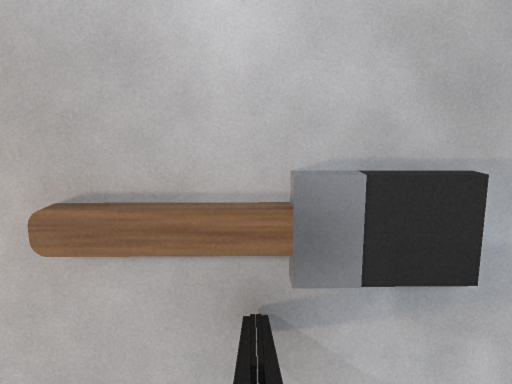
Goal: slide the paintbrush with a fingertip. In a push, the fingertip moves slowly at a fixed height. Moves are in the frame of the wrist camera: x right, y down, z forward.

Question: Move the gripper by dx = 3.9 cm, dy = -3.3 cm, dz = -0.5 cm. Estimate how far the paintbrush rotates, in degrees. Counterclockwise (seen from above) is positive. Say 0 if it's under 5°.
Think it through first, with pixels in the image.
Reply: The push goes from [255, 326] to [355, 246].
In the image, it goes mostly right.
The center of mass is at [296, 228].
The push's line passes below the center of mass.
Pushing right, below the center of mass, turns it counterclockwise.
Answer: 11
